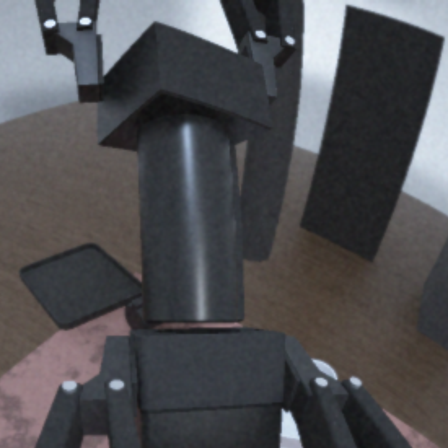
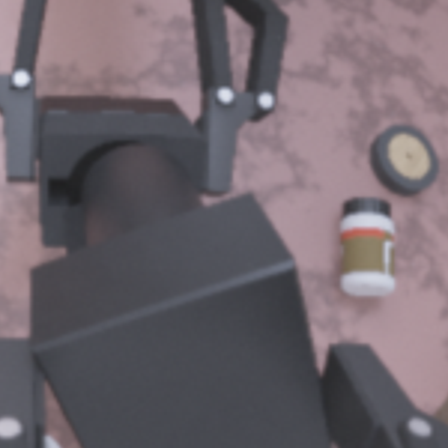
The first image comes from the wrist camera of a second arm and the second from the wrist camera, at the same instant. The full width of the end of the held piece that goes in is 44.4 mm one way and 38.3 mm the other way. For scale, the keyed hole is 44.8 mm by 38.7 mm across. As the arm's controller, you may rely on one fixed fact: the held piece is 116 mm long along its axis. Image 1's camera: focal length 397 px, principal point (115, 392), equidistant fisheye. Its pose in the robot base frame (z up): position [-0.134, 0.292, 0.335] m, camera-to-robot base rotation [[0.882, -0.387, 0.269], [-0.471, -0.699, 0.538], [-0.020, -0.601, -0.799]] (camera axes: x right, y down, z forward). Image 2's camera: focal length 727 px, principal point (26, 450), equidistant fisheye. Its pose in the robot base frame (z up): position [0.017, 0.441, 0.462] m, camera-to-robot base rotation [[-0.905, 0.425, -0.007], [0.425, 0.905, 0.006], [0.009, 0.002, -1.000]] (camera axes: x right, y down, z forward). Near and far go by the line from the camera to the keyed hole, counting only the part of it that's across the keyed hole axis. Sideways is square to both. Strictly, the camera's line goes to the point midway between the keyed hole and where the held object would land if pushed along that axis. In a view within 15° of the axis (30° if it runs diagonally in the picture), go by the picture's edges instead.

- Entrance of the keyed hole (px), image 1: (202, 330)
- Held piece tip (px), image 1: (190, 322)
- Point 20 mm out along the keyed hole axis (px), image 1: (200, 281)
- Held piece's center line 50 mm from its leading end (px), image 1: (186, 201)
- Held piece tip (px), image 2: (137, 196)
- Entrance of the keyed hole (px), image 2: (122, 192)
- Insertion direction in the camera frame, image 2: [0.00, -0.66, 0.75]
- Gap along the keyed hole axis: 3 mm
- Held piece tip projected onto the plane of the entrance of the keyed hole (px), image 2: (135, 192)
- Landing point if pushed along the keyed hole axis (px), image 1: (190, 330)
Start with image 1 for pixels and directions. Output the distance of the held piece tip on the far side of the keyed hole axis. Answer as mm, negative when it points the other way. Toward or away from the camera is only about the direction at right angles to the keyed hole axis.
-1
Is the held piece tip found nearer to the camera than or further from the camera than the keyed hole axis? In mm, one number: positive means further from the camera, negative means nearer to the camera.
-1
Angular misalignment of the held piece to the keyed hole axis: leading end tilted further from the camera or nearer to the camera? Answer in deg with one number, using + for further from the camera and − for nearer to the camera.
-1
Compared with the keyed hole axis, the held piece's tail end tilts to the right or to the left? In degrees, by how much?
Right, 1°
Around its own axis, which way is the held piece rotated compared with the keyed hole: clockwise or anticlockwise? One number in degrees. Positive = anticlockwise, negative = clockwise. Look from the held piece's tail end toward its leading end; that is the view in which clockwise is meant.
23
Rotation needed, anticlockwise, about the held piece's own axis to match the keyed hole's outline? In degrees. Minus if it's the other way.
-23
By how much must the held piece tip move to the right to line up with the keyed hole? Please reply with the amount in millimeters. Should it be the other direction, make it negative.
5
